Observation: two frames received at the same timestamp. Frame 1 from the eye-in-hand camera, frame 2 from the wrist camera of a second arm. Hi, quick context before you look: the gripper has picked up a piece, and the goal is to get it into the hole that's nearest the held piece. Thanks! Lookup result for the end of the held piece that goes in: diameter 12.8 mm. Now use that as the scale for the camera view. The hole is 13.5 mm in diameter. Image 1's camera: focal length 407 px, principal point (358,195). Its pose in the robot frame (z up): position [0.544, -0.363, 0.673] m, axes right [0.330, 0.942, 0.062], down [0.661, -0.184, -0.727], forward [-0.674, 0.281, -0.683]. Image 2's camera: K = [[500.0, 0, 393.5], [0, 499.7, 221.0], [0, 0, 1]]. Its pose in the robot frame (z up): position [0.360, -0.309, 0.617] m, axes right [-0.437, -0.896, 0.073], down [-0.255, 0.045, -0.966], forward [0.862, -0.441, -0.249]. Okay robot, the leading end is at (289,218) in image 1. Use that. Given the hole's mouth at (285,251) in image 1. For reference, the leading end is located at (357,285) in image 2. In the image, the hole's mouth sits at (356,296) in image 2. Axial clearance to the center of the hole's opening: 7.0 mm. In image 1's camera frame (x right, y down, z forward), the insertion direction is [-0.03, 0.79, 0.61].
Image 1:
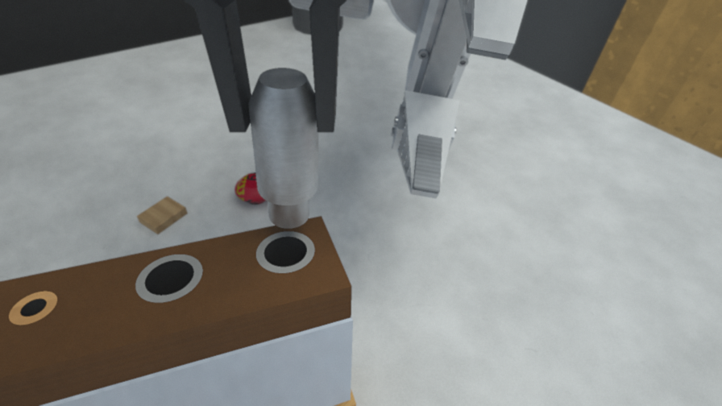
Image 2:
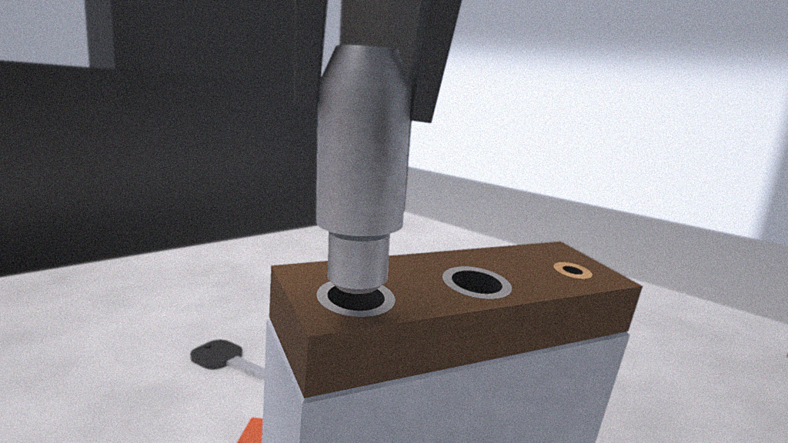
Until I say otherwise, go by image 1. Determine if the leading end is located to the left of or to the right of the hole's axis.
Right

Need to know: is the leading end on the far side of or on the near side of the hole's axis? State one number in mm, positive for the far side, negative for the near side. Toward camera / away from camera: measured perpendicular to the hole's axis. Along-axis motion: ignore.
7.6

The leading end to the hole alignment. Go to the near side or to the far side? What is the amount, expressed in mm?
7.6 mm to the near side

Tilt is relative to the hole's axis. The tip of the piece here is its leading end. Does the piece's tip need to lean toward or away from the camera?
It needs to lean toward the camera.

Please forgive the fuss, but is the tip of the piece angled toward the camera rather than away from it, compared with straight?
No

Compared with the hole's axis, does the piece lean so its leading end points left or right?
Left

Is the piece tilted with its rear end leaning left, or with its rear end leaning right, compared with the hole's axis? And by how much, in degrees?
2° right

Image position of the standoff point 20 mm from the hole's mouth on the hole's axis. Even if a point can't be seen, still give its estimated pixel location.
(280,202)

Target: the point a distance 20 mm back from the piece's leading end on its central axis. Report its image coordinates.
(287,169)

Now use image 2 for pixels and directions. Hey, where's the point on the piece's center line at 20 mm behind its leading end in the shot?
(361,194)

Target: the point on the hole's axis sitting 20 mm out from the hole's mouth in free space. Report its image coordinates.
(364,216)

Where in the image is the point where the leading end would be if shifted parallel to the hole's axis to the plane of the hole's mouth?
(354,313)

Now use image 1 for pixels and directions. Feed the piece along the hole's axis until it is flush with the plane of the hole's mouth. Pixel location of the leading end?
(291,234)
